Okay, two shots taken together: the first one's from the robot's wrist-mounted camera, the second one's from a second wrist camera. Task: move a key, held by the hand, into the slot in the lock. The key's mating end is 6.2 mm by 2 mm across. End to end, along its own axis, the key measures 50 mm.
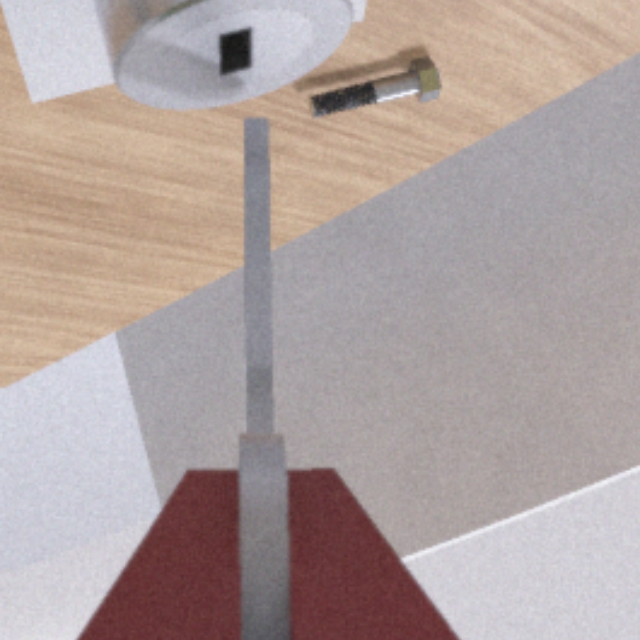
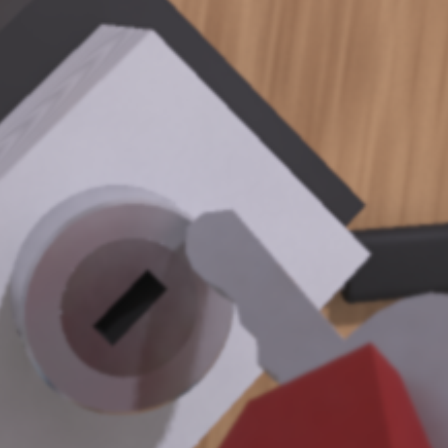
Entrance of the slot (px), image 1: (235, 51)
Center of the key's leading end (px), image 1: (256, 123)
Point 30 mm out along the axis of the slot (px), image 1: (353, 429)
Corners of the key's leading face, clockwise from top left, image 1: (243, 118), (268, 118), (267, 129), (243, 129)
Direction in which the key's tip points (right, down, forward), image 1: [0.00, -0.85, 0.53]
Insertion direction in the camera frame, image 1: [-0.26, -0.86, 0.43]
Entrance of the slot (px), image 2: (130, 307)
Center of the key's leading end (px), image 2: (201, 226)
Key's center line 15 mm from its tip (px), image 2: (260, 303)
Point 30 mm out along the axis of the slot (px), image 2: (202, 397)
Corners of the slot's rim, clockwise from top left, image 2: (147, 268), (168, 288), (112, 346), (91, 326)
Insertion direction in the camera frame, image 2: [-0.29, 0.03, 0.96]
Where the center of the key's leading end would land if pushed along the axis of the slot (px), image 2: (196, 223)
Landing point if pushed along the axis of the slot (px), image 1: (248, 99)
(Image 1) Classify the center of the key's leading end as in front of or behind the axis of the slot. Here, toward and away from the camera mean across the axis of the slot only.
Behind
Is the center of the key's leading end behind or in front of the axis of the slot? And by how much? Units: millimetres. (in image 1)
9.2 mm behind
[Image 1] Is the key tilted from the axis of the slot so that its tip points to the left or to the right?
Right
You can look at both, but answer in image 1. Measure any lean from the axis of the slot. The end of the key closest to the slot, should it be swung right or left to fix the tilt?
It should be swung left.
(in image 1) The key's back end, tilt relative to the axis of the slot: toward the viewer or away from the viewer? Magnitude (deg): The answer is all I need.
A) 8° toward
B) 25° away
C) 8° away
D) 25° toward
A
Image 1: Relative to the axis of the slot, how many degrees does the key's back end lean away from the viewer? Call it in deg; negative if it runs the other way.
-8
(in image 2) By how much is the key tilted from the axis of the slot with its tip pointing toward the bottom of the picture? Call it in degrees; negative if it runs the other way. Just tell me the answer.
-15
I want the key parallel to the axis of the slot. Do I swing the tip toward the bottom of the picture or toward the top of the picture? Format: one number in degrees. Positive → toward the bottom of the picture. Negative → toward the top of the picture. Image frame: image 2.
+15
